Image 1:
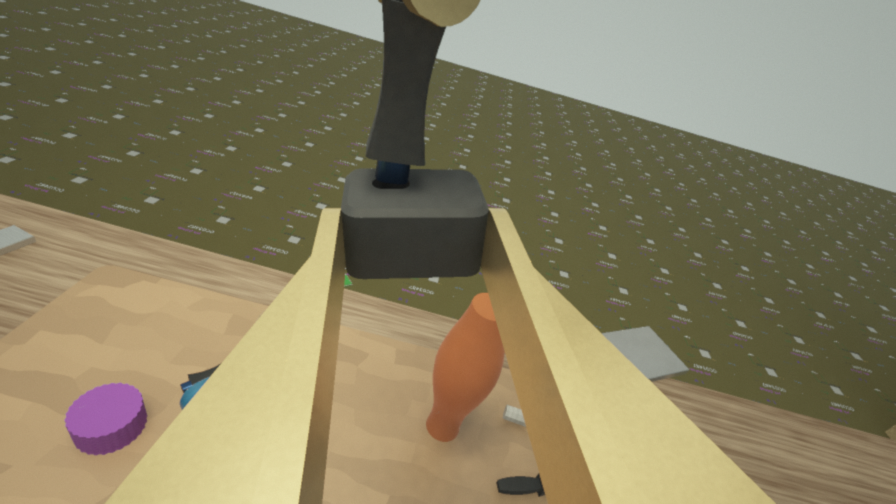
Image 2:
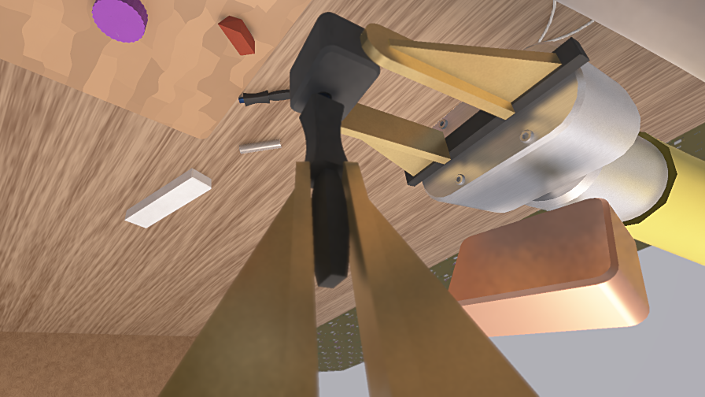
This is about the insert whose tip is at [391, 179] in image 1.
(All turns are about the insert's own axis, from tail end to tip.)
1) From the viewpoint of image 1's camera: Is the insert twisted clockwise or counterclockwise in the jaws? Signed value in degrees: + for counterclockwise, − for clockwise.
-24
